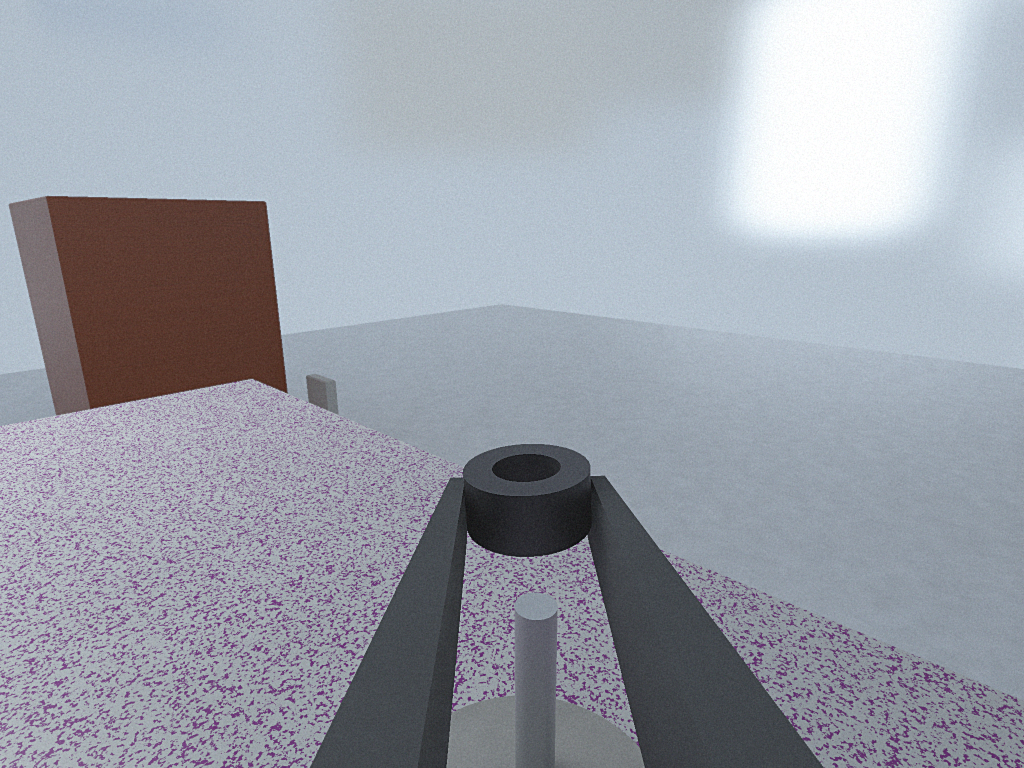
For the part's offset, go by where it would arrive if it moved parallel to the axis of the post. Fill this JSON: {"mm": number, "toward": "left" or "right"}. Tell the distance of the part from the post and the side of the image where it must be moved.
{"mm": 2.0, "toward": "right"}
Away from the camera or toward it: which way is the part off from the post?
toward
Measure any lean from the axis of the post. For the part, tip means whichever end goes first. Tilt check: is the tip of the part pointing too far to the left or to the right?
right
